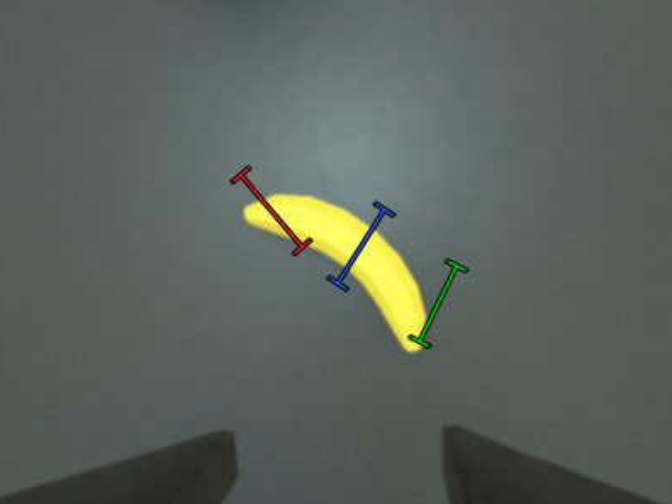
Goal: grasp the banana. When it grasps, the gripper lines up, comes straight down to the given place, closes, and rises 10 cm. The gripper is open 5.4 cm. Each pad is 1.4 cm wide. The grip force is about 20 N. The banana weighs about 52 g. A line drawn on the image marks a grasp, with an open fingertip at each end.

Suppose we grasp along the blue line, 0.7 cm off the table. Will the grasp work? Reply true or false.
true
